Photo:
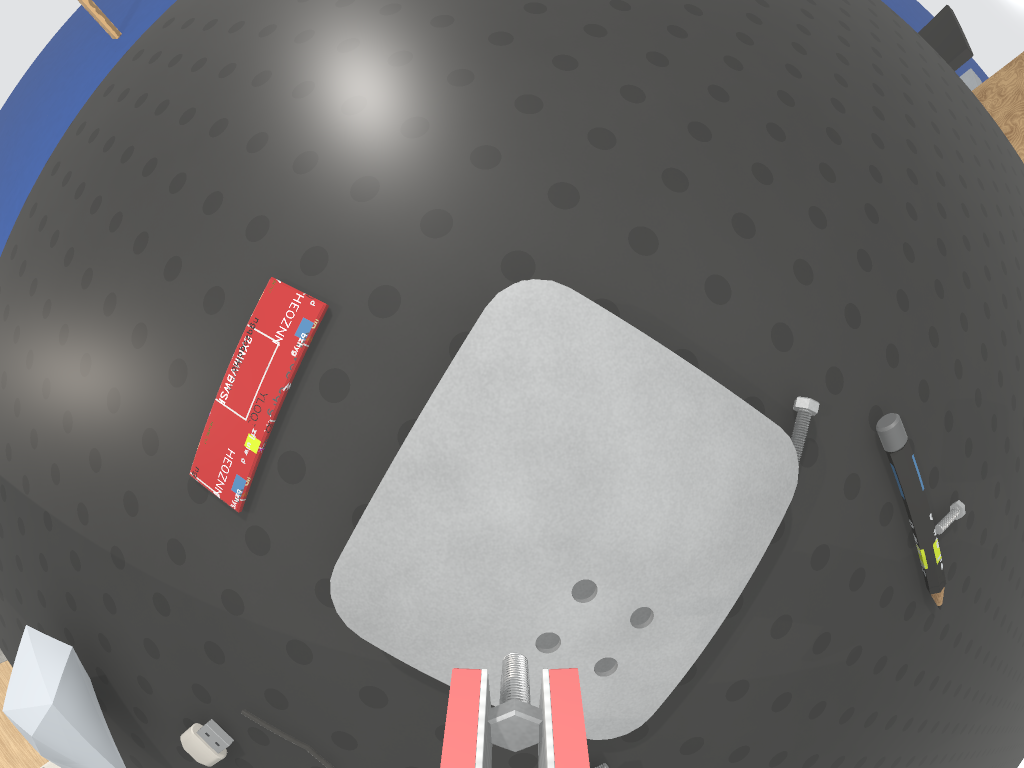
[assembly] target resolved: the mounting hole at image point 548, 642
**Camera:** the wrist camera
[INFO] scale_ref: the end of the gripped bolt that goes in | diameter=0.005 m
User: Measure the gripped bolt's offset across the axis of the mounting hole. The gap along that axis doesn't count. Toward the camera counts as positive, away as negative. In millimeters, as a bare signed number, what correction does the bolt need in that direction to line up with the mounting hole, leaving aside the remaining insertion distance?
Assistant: -12

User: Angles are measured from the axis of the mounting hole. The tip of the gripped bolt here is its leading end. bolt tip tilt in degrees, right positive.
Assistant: 2

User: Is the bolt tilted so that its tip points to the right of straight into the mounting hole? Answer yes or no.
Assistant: yes

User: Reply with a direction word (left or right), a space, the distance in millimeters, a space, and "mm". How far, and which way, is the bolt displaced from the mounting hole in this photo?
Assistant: left 8 mm
